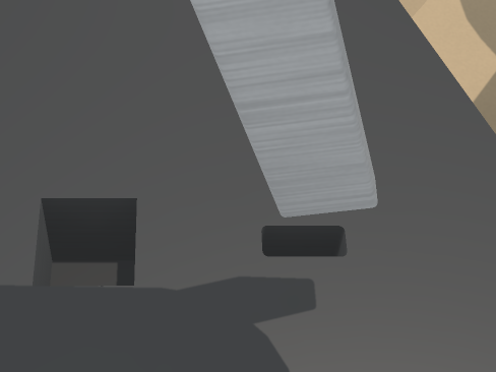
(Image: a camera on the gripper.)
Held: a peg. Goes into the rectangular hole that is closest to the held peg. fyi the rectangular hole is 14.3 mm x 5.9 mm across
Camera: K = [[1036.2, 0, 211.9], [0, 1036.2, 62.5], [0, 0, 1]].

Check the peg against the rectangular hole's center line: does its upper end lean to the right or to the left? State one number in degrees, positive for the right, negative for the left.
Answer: -14
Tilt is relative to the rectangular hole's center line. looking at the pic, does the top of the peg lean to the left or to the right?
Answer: left
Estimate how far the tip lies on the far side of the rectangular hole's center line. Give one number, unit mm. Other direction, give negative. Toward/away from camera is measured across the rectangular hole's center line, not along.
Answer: -8
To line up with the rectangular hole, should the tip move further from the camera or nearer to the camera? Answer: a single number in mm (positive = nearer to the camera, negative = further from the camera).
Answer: -8
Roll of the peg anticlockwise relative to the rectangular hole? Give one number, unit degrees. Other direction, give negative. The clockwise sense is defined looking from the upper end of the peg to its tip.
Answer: -1
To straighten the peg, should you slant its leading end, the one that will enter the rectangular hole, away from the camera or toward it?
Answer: toward
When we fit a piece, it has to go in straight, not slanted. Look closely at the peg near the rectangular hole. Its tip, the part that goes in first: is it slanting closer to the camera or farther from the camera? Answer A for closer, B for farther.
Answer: B
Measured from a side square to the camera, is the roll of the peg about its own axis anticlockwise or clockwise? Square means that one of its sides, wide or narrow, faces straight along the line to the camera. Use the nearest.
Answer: Clockwise
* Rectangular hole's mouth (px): [304, 241]
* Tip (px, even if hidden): [328, 198]
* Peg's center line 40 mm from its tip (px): [278, 42]
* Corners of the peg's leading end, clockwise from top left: [286, 191], [369, 181], [372, 205], [287, 214]
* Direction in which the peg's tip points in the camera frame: [0.23, 0.54, 0.81]
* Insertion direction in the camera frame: [-0.04, 0.62, 0.78]
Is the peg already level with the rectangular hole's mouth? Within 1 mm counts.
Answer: No
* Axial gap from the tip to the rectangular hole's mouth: 28 mm
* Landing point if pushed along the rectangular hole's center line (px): [307, 287]
